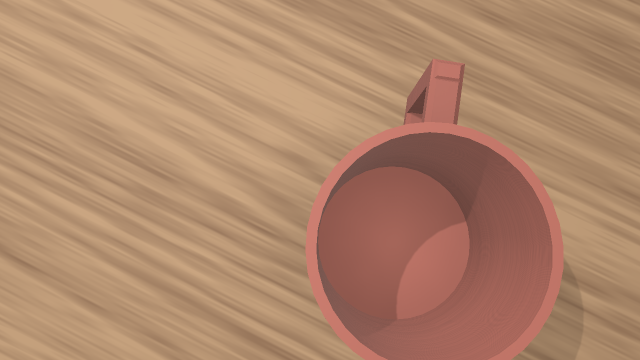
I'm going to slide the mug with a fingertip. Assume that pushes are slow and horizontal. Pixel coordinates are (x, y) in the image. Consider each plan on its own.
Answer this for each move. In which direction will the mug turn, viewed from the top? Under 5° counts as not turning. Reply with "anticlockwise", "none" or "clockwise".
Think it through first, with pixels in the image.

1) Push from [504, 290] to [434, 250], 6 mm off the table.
Center of mass: [407, 229]
The line of the push goes through the center of mass.
That leaves almost no lever to turn it.
Answer: none

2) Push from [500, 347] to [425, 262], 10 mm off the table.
Center of mass: [407, 229]
The line of the push goes through the center of mass.
That leaves almost no lever to turn it.
Answer: none

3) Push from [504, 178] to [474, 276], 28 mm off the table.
Center of mass: [407, 229]
Looking along the push, its line passes 36 mm left of the center of mass.
Pushing on the left turns it clockwise.
Answer: clockwise
